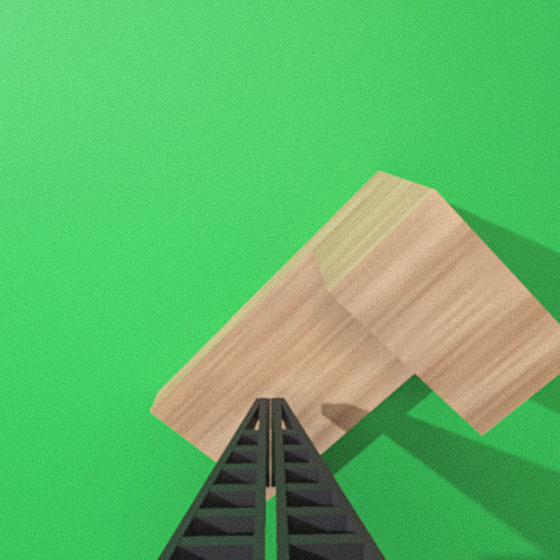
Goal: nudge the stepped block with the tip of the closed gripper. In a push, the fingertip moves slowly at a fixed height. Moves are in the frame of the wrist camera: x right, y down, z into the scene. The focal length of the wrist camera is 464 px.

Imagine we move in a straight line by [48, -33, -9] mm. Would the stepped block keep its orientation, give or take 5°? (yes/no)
yes
